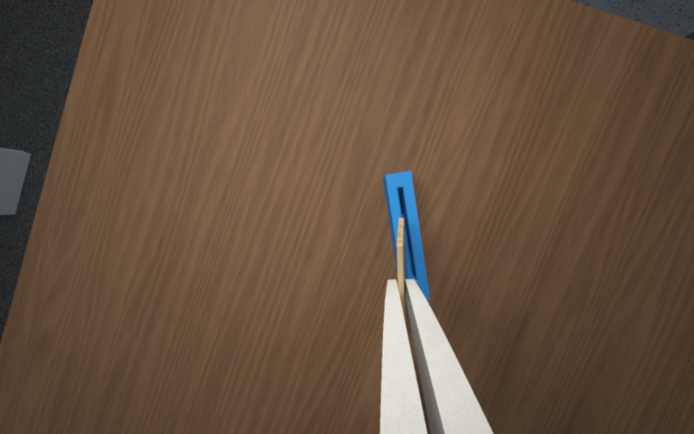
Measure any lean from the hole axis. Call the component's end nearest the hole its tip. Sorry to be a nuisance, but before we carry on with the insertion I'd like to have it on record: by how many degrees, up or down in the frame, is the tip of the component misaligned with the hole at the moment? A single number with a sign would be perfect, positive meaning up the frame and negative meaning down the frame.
+14°

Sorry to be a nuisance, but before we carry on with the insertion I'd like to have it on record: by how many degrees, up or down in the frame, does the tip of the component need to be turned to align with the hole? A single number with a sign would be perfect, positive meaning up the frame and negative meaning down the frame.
-14°

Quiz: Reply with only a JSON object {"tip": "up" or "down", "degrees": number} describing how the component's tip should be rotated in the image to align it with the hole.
{"tip": "down", "degrees": 14}

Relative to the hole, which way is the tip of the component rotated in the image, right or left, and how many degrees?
Right, 8 degrees

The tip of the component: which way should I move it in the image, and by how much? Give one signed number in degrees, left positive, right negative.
8°

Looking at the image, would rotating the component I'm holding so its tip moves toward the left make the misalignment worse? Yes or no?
No

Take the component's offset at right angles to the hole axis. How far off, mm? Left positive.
3.4 mm

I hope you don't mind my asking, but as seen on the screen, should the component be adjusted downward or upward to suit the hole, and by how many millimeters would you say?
Upward, 15.6 mm

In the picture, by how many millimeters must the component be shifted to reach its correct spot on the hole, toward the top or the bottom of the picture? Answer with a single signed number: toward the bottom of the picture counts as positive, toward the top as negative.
-15.6 mm

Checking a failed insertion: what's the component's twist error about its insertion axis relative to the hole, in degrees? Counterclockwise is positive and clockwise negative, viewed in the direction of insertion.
-6°

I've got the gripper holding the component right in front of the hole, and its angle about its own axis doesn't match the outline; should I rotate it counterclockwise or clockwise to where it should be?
Rotate it 6° counterclockwise.
